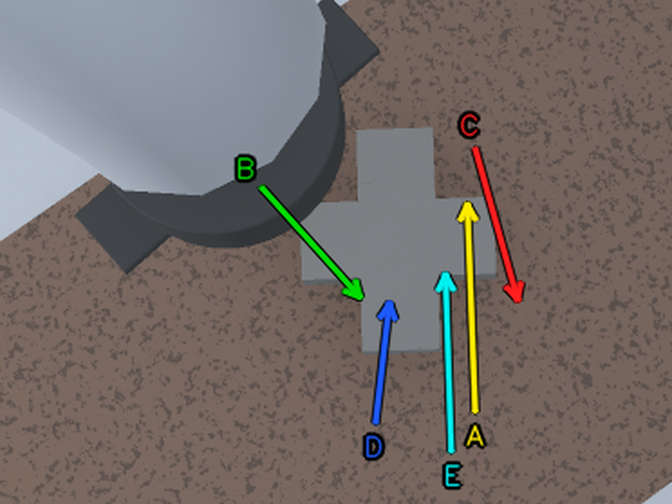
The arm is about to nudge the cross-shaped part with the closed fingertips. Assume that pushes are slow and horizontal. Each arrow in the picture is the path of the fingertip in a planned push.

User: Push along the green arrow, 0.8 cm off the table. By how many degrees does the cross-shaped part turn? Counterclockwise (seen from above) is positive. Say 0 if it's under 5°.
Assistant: 37
